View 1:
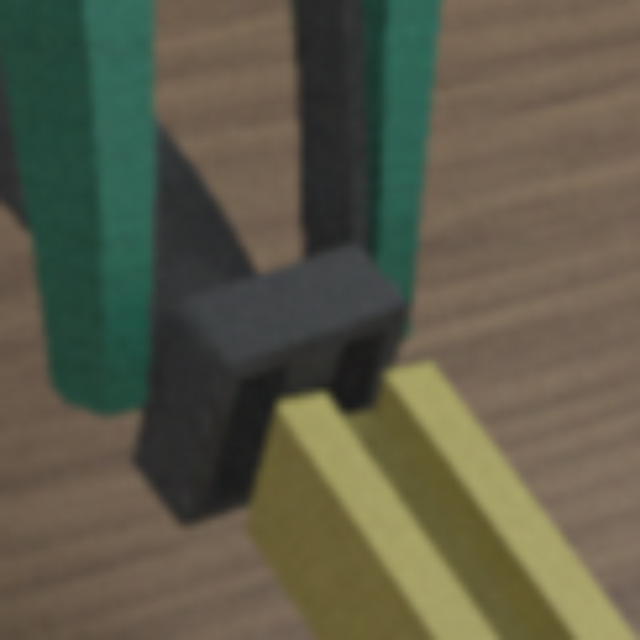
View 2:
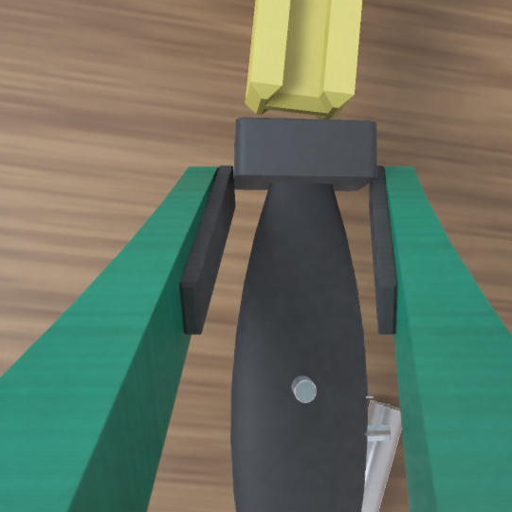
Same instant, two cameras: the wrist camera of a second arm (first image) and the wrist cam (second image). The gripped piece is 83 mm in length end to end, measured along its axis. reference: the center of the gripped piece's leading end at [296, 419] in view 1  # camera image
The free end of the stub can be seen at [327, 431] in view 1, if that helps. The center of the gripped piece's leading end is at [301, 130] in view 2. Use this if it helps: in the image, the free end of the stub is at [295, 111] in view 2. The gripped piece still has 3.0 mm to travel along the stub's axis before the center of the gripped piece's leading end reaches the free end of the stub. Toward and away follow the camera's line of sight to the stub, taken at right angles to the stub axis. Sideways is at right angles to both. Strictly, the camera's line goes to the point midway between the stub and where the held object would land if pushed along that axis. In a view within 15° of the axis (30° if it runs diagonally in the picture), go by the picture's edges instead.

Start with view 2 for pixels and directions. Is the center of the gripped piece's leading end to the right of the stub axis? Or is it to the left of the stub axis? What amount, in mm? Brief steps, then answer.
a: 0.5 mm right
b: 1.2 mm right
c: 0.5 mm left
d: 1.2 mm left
Leading end at [301, 130], stub at [295, 111]
Gap along the axis ≈ 3.0 mm
Pushed straight on, it lands at [303, 113]
Its miss has a component of 7.5 px to the right
Scale that way ≈ 6.01 px/mm
Offset = 7.5 / 6.01 = 1.2 mm
Answer: b
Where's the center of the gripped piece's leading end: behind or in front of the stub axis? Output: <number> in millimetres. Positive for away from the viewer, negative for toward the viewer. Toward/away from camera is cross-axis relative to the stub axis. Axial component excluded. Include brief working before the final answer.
View 2: leading end at [301, 130], stub at [295, 111]
View 1: leading end at [296, 419], stub at [327, 431]
Let g be the gap along the axis, d the offset away from view 2's camera, and s the offset to the right in view 2
s ≈ 1.2 mm
In view 2 it looks 3.2 mm out along the axis: 0.98 g + 0.21 d = 3.2
In view 1 it looks -1.6 mm across the axis (right is positive): -0.63 d - 0.78 s = -1.6
Solving: g = 3.0 mm, d = 1.1 mm
Answer: 1.1
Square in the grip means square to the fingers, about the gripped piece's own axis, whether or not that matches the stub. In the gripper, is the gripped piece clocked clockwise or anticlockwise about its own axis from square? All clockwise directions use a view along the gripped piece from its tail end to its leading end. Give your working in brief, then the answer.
Across its leading end, its midline runs from [234, 129] to [366, 132]
Square in the fingers, that would run from [235, 130] to [367, 130]
So it's rolled about 8° clockwise
Answer: Clockwise
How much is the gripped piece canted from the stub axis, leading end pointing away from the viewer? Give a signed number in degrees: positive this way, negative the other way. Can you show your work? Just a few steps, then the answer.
If it were straight, the gripped piece would be seen about 79° from end-on
It's seen about 80° from end-on
Its tail end leans 80 - 79 = 1° away from the viewer, so its leading end points toward the viewer
Answer: -1
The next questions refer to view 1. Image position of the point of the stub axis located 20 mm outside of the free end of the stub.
[226, 288]
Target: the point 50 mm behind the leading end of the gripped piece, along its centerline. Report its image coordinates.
[27, 99]
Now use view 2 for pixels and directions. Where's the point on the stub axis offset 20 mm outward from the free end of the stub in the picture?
[284, 230]
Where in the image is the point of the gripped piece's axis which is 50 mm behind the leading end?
[300, 438]
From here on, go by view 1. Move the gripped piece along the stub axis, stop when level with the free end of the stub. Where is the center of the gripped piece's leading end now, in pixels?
[312, 442]
